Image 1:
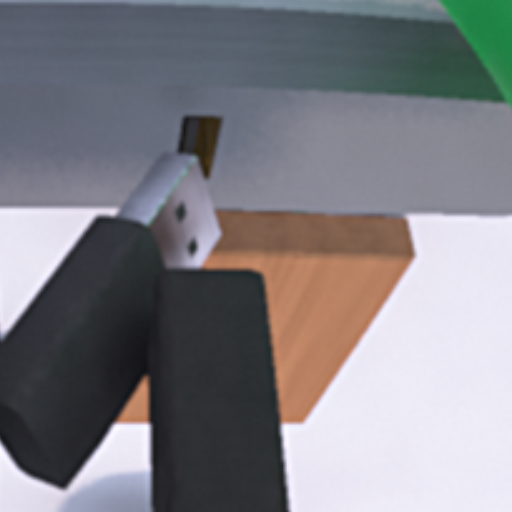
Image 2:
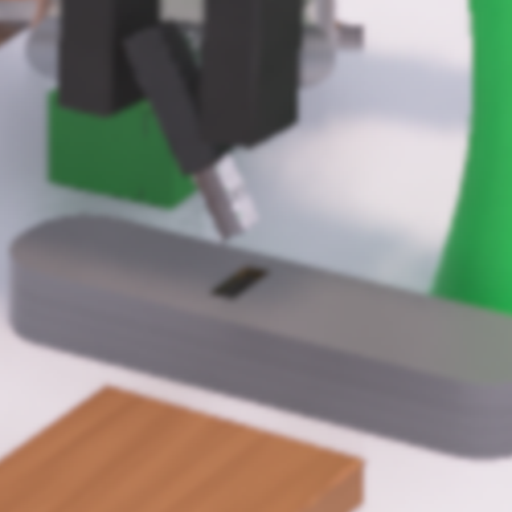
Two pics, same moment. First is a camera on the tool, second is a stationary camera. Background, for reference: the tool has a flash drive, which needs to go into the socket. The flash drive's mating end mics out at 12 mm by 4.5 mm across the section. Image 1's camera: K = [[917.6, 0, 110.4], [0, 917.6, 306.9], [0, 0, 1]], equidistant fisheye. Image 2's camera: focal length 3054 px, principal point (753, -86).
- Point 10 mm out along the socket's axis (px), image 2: (241, 226)
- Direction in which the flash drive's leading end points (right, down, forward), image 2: [0.40, 0.91, 0.06]
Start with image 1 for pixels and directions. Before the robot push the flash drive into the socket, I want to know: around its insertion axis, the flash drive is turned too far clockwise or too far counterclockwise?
Too far counterclockwise
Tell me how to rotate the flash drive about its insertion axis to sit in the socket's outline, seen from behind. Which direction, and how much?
Clockwise, 24 degrees
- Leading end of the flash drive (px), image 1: (193, 193)
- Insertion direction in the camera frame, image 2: [-0.08, 0.94, 0.32]
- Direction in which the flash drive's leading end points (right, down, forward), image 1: [0.50, -0.72, 0.48]
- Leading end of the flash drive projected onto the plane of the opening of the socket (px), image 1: (188, 137)
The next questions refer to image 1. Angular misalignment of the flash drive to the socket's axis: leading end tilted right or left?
Right
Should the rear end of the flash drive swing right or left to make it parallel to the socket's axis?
Right
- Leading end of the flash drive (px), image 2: (240, 230)
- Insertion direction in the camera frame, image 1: [-0.02, -0.88, 0.48]
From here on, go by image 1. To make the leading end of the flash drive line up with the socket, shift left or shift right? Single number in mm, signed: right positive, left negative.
0.9
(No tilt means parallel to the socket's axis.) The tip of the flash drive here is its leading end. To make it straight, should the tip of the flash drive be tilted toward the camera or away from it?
The tip should be tilted 10° toward the camera.
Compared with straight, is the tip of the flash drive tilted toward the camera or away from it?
The tip is tilted 10° away from the camera.
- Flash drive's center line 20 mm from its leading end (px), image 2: (189, 118)
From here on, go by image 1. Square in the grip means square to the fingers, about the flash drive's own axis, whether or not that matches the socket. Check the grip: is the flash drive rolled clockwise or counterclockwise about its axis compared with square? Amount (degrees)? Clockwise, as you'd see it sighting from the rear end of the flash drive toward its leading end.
23° counterclockwise
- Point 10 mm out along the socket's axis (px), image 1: (203, 217)
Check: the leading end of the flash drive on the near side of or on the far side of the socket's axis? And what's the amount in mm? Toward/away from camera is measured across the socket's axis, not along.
2.3 mm to the near side
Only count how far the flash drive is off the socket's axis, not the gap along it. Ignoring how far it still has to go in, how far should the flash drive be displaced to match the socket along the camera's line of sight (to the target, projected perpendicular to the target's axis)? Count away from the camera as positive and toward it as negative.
+2.3 mm
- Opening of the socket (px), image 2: (240, 282)
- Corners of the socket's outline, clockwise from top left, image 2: (207, 293), (246, 264), (272, 271), (233, 300)
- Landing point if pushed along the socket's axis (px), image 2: (239, 275)
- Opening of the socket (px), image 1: (197, 148)
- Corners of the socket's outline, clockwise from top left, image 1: (182, 115), (223, 116), (209, 179), (172, 178)
